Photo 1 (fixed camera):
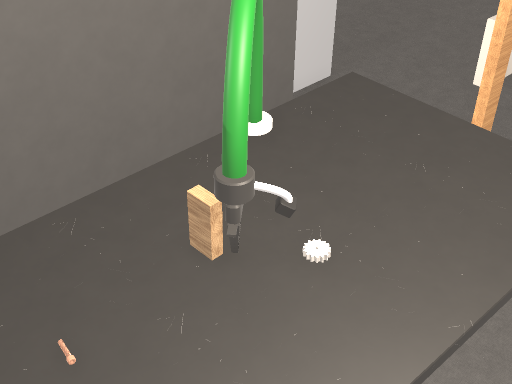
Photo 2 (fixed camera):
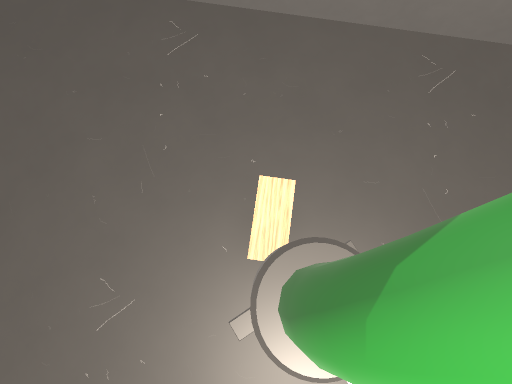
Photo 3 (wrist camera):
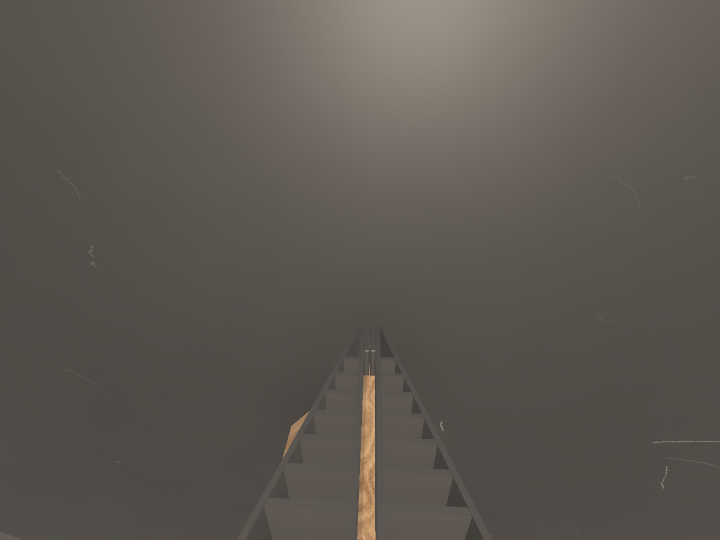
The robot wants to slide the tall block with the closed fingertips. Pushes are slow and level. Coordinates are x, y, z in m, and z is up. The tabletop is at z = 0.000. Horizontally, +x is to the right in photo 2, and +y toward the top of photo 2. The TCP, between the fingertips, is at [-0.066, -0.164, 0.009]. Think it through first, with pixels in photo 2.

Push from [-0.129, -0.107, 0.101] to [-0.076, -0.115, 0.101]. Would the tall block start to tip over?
Center of mass: [268, 226]
Path: [215, 213] to [283, 223]
The push is 0.101 m up, and the edge of the base is 0.013 m past the center of mass.
Tipping takes table friction over about 0.1, and most tables have more.
Answer: Yes.
